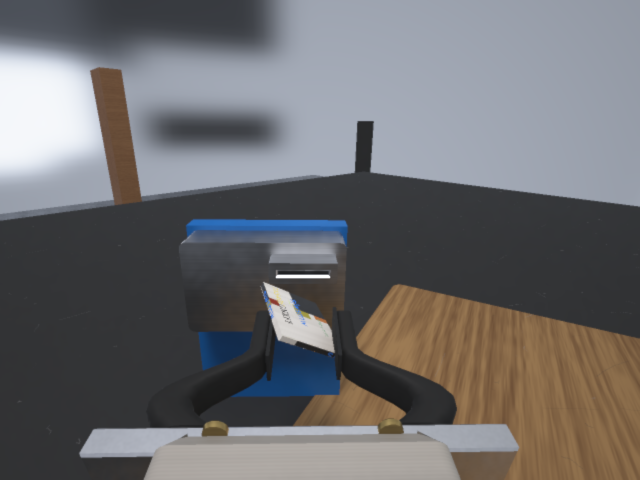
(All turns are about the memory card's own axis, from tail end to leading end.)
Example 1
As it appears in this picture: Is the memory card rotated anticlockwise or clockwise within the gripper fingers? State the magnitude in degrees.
Clockwise, 32°
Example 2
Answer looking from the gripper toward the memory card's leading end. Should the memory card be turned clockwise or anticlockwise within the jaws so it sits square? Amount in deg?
Anticlockwise, 32°
